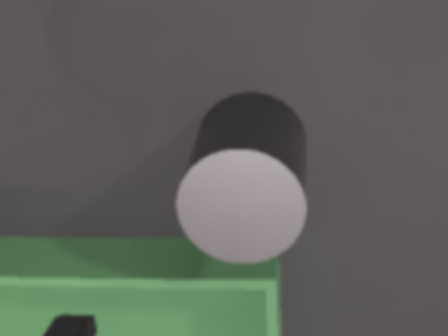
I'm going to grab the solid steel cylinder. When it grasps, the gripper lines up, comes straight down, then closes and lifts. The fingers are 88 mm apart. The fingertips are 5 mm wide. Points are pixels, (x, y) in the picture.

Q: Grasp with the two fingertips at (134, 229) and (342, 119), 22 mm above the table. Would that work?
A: Yes
